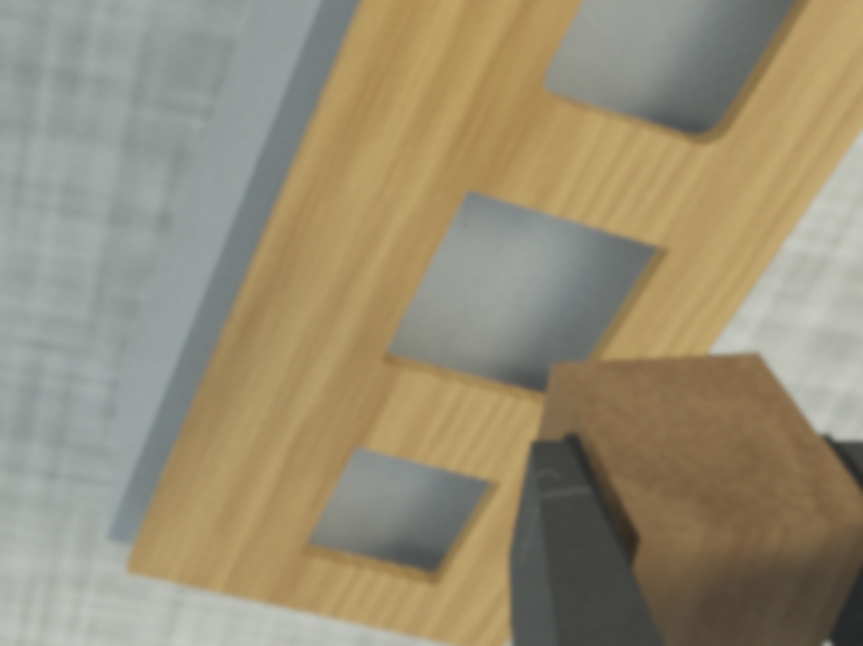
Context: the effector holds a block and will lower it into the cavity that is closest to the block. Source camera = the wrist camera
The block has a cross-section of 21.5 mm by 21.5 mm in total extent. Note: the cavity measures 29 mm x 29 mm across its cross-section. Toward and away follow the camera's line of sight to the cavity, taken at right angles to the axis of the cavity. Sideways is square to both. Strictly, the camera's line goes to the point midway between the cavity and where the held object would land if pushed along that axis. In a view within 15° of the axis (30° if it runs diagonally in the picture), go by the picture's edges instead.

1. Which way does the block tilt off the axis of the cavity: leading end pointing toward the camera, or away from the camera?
Toward
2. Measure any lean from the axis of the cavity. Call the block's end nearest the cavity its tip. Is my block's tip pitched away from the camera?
No.
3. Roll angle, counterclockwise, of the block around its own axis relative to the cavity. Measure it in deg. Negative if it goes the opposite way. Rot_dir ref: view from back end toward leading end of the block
18
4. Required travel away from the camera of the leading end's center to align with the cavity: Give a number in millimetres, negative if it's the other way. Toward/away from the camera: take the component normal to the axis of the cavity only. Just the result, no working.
7.0
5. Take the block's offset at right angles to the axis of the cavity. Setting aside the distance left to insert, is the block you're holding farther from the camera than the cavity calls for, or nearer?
Nearer
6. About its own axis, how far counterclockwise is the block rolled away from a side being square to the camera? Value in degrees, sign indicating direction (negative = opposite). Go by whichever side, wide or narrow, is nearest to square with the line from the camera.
-31
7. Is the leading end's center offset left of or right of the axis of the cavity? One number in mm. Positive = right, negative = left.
6.2
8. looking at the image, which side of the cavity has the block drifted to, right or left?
right
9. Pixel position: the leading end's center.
(633,434)
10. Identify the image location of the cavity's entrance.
(520,307)
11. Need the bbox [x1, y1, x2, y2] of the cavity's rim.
[380, 190, 670, 411]
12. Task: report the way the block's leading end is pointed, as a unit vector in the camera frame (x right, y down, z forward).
[-0.09, -0.57, 0.82]
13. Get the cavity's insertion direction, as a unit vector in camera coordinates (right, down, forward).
[0.00, -0.53, 0.85]
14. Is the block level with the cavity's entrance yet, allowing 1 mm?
No
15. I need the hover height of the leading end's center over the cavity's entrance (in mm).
35.9 mm
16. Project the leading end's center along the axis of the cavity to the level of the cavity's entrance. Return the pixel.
(549,251)
